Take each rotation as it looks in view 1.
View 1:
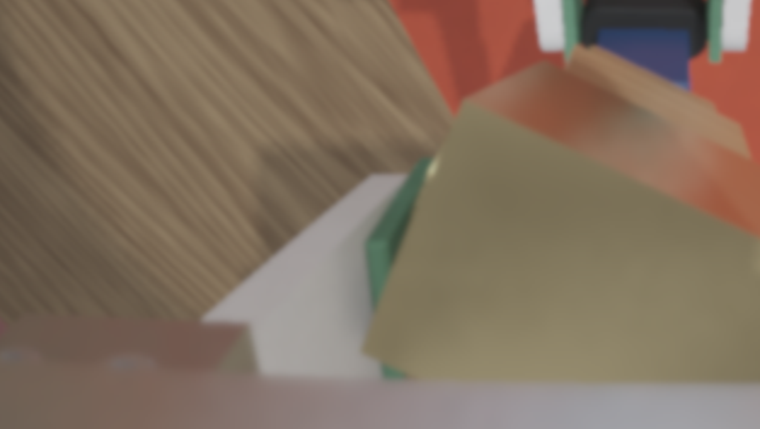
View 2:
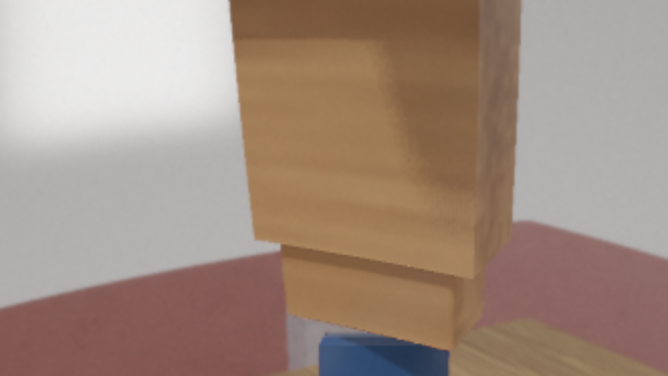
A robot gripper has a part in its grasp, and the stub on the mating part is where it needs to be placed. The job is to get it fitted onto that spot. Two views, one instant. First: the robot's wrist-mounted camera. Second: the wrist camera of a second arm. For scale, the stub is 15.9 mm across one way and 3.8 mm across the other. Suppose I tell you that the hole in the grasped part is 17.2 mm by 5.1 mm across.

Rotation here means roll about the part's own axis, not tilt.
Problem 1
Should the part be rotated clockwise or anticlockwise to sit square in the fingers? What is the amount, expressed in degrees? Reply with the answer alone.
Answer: anticlockwise, 26 deg
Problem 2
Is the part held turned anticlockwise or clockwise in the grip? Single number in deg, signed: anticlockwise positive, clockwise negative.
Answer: -26
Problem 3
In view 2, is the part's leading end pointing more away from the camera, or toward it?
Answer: away
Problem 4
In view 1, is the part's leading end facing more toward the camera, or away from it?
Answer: away
